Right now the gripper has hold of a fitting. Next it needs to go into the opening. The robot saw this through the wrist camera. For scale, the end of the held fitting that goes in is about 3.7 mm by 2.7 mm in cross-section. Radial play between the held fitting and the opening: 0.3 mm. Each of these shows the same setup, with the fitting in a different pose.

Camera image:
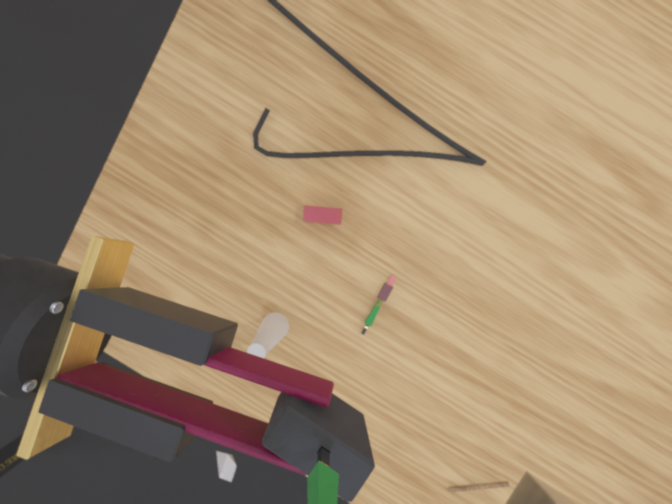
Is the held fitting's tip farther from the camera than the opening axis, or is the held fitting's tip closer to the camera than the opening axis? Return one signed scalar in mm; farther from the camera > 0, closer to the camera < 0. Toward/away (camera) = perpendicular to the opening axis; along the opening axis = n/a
0
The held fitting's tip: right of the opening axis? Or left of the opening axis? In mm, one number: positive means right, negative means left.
0
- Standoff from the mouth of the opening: 0 mm

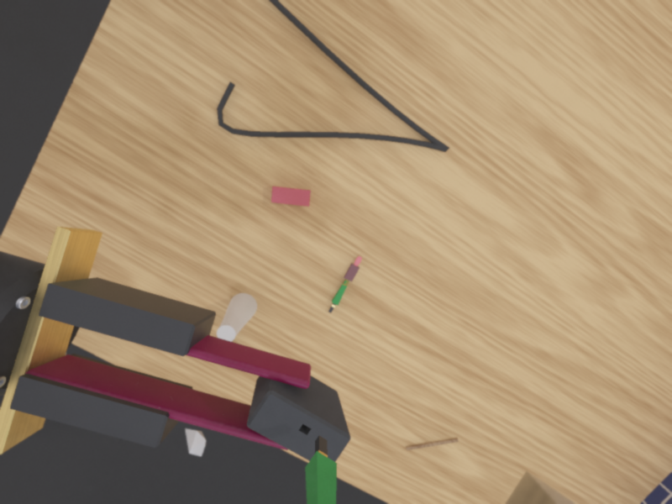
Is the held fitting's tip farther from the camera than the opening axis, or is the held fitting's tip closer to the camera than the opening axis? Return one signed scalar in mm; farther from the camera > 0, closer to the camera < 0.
-3
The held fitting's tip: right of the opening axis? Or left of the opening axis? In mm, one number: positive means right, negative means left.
+6
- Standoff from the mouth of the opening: 13 mm

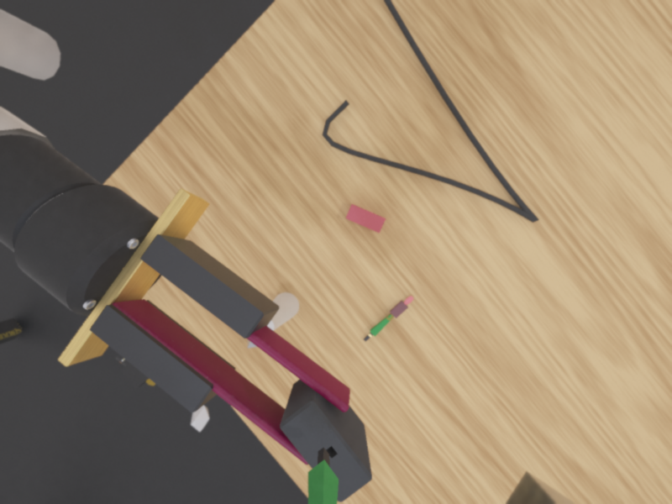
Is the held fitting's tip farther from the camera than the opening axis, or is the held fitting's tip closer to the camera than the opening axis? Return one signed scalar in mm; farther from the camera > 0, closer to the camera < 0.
-6
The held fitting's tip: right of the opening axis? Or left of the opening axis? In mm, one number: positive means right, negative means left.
-3
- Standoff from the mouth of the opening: 10 mm

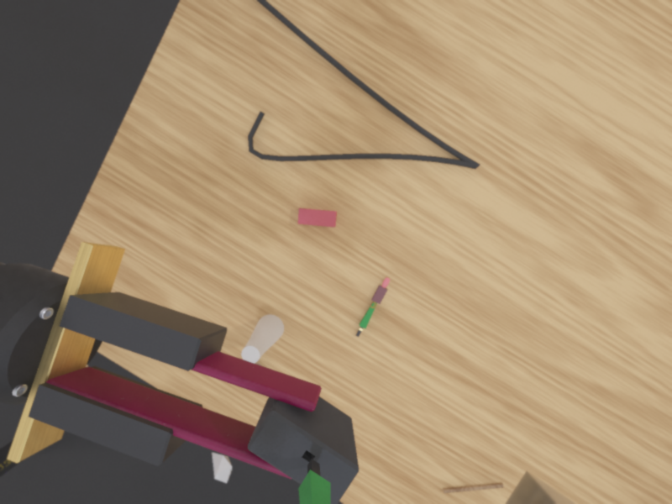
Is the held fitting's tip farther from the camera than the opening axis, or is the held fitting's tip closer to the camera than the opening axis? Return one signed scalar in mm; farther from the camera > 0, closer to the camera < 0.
+1
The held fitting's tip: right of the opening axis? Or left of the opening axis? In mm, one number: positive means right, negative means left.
+2
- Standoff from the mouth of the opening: 2 mm

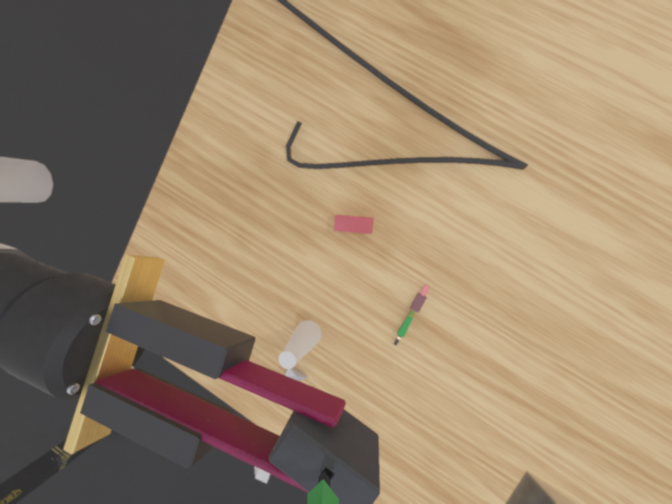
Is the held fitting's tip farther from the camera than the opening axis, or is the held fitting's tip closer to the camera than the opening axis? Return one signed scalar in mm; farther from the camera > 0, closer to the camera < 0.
+1
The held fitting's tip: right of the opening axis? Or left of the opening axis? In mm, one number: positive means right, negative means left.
-1
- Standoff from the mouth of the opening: 1 mm

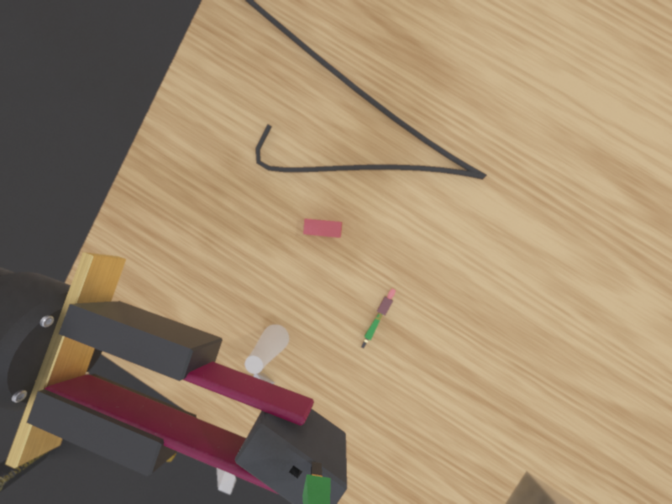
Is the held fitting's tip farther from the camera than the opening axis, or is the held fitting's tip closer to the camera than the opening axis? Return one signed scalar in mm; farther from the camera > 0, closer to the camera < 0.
-4
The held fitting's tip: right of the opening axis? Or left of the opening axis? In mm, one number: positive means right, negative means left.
+7
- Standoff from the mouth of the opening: 0 mm
